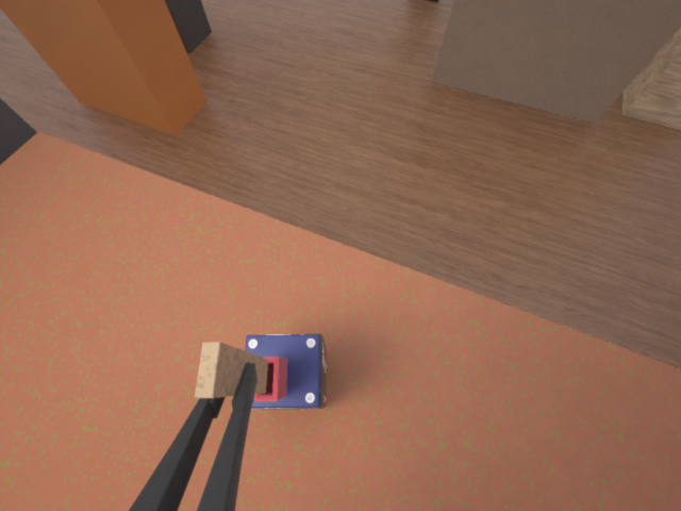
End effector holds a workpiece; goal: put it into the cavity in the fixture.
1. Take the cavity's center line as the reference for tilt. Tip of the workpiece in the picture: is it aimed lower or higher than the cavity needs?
lower
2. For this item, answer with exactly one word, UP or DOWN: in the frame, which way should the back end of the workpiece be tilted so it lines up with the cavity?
DOWN
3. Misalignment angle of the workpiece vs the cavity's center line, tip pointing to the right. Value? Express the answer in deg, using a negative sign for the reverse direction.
1
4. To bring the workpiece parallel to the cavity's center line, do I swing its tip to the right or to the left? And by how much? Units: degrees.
1 deg left
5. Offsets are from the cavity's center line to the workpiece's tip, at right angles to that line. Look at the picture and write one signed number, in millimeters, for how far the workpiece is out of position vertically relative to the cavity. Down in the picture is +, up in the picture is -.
-2 mm
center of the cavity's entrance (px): (266, 378)
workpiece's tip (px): (261, 375)
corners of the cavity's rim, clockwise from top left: (261, 362), (273, 362), (272, 395), (259, 395)
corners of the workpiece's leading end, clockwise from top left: (257, 359), (268, 359), (265, 393), (254, 392)
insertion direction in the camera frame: [0.01, 0.34, 0.94]
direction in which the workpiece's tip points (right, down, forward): [0.02, 0.38, 0.93]
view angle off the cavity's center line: 12 deg
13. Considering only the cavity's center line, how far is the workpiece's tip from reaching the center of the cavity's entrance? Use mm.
Can't tell exactly from nearly end-on: about 10 to 30 mm. A side view would settle it.
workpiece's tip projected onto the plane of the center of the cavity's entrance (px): (267, 375)
